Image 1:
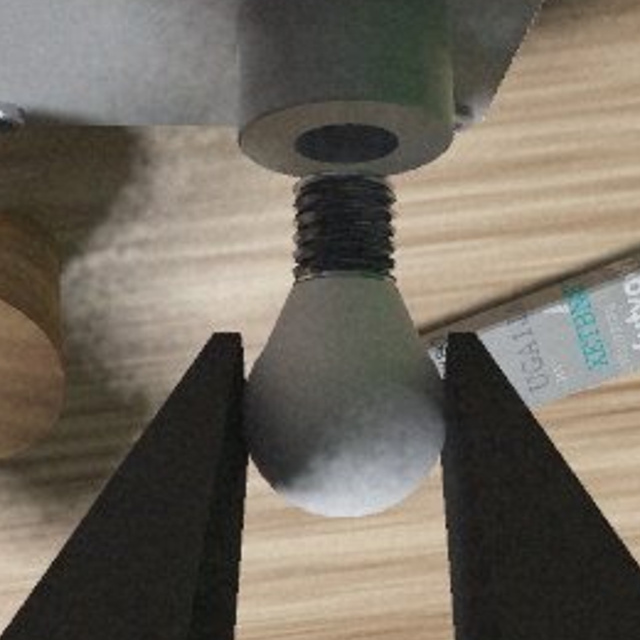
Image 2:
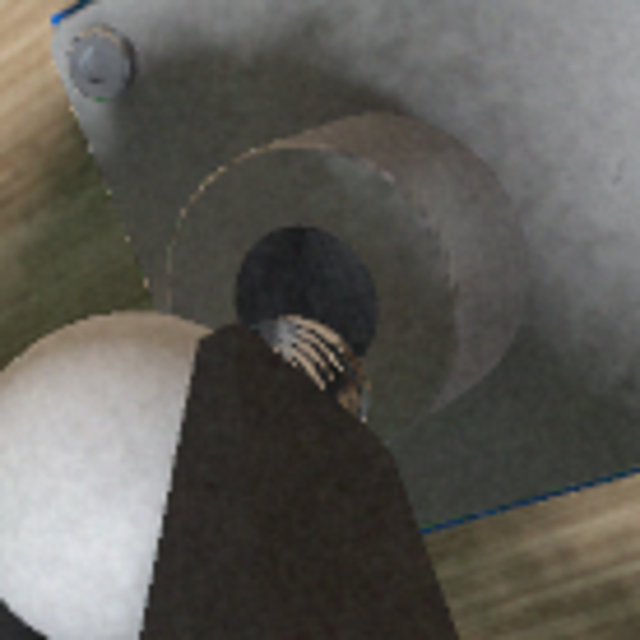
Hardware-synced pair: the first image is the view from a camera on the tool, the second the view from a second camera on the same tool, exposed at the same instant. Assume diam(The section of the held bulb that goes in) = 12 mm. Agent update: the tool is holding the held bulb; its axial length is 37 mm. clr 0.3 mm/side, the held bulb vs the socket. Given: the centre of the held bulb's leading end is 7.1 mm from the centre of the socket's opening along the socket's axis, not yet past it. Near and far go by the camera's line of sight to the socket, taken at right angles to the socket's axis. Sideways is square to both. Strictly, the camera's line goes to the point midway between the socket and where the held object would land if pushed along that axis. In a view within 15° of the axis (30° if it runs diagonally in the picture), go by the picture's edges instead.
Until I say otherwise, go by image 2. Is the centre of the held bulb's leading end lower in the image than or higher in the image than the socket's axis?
Lower

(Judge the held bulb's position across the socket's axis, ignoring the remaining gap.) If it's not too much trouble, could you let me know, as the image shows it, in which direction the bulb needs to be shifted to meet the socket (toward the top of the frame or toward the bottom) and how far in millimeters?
Toward the top of the frame, 5.7 mm

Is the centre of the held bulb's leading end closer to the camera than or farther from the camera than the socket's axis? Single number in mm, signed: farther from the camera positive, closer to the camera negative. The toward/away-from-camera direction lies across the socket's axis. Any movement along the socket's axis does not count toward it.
-0.1

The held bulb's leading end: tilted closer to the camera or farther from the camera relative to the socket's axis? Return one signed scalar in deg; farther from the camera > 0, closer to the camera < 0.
+1

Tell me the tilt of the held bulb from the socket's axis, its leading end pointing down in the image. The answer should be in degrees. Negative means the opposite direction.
0
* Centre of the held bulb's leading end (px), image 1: (344, 186)
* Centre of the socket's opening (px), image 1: (346, 144)
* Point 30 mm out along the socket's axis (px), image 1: (352, 393)
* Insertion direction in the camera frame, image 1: [-0.03, -0.99, 0.12]
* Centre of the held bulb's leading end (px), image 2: (300, 389)
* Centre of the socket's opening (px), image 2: (304, 303)
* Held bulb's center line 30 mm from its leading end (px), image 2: (102, 503)
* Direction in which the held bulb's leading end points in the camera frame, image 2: [0.54, -0.24, 0.81]
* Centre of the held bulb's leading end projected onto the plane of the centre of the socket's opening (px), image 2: (340, 366)
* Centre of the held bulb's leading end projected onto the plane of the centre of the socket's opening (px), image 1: (343, 125)
